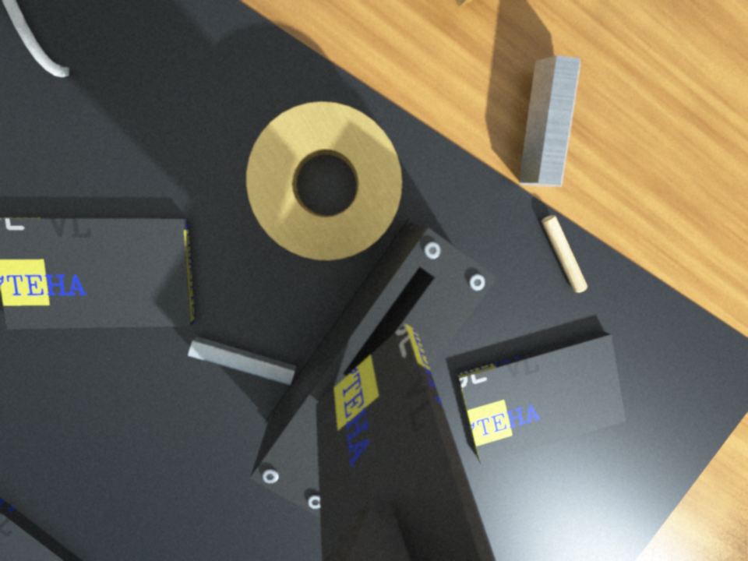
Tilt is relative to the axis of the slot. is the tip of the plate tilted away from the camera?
no

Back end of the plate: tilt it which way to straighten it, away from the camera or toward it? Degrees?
Toward the camera, 24°

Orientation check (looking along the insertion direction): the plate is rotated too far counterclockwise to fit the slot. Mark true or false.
False

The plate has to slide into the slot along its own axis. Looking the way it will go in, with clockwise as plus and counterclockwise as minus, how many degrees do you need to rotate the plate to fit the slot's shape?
-5°

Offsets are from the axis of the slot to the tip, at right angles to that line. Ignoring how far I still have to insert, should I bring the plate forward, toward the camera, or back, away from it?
I should bring it forward.

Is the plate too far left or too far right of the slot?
left

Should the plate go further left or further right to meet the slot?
right
